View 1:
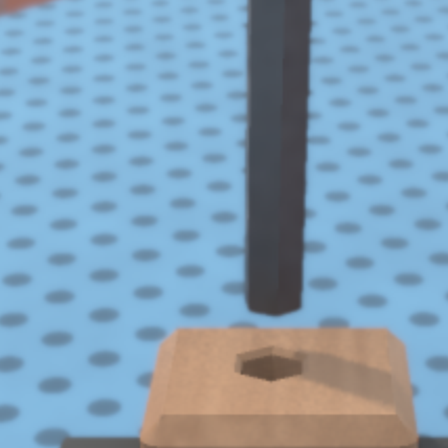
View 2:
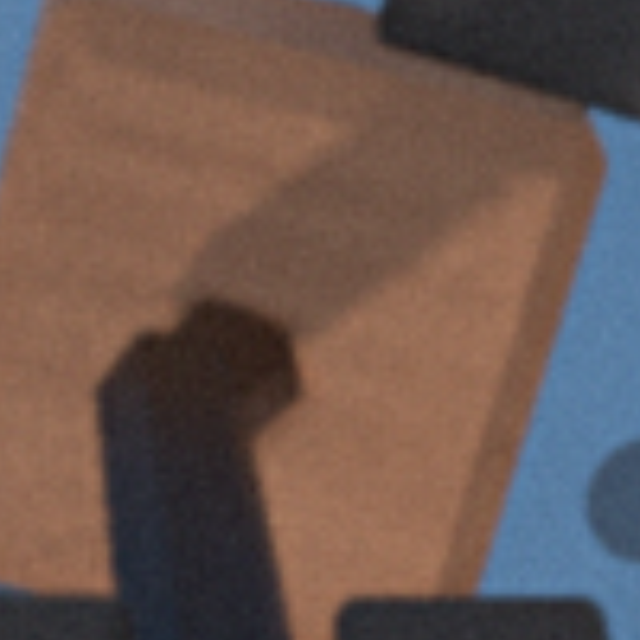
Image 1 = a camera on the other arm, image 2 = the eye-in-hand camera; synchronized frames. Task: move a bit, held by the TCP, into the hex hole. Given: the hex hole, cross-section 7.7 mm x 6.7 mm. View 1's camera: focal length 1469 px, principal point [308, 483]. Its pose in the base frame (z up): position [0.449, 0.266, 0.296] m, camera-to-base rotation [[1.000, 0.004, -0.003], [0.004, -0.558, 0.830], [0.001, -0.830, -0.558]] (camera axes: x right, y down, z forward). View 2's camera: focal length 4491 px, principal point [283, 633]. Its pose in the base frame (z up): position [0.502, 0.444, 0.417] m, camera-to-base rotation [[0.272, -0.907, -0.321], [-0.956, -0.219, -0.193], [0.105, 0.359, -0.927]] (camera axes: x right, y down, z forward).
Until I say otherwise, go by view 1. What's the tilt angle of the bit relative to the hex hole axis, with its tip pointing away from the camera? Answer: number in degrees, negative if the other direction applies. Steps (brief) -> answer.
Tip at [272, 306]
30 mm back along its center line: [278, 29]
If it were straight, that would be at [269, 27]
The difference has a component of 1.6 px towards the camera
At about 2.26 px/mm, that's 1.6 / 2.26 = 0.7 mm
Its back end leans asin(0.7 / 30) = 1° that way, so its tip points away from the camera
Answer: 1

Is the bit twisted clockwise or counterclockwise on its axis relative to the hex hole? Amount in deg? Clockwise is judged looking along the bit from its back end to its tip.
9° counterclockwise

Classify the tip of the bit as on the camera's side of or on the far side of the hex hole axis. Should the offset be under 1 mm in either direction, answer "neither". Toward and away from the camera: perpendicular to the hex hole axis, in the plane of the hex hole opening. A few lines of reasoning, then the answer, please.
View 1: tip at [272, 306], hex hole at [271, 363]
View 2: tip at [169, 393], hex hole at [226, 376]
Let g be the gap along the axis, d the offset away from view 1's camera, and s the offset to the right in view 1
s ≈ 0.2 mm
In view 1 it looks 6.2 mm out along the axis: 0.91 g + 0.42 d = 6.2
In view 2 it looks -2.7 mm across the axis (right is positive): -0.95 d + 0.31 s = -2.7
Solving: g = 5.5 mm, d = 2.9 mm
Answer: far side
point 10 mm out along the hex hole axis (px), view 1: [270, 278]
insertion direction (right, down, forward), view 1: [0.00, 0.87, 0.49]
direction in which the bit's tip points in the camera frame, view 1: [-0.03, 0.86, 0.51]
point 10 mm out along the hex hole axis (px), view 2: [231, 441]
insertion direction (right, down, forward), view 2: [-0.03, -0.34, 0.94]
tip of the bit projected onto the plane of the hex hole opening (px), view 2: [168, 359]
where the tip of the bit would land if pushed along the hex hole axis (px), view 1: [273, 352]

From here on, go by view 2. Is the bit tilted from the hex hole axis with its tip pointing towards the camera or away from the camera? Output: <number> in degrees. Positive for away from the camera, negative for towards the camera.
1
